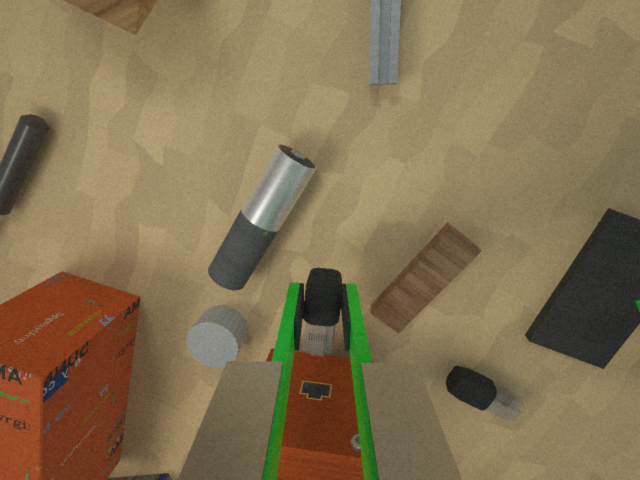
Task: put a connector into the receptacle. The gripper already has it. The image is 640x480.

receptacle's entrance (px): (315, 388)
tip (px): (317, 346)
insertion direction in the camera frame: [-0.05, 0.94, 0.34]

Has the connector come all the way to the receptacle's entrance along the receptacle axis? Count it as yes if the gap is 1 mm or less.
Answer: no
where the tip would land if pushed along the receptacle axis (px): (314, 393)
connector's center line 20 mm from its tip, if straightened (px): (319, 303)

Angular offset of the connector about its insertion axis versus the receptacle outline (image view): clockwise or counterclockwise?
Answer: counterclockwise

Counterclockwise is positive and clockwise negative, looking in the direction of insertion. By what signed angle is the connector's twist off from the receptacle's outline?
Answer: +6°

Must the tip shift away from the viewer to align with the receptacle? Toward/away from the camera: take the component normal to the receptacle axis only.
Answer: yes

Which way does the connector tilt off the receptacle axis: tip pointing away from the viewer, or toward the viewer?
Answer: away

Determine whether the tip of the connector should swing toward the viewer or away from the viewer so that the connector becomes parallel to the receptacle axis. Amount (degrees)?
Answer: toward, 4°
